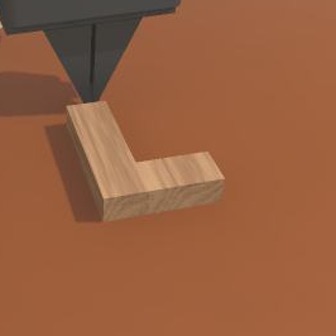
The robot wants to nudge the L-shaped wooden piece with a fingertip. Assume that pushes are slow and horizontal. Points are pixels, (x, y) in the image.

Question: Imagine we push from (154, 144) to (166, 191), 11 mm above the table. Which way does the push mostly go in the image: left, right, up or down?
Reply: down

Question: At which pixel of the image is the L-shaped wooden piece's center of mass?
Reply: (127, 164)

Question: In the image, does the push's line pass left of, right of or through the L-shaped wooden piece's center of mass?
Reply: Right of it

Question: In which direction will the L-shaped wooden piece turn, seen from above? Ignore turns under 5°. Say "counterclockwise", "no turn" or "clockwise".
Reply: clockwise
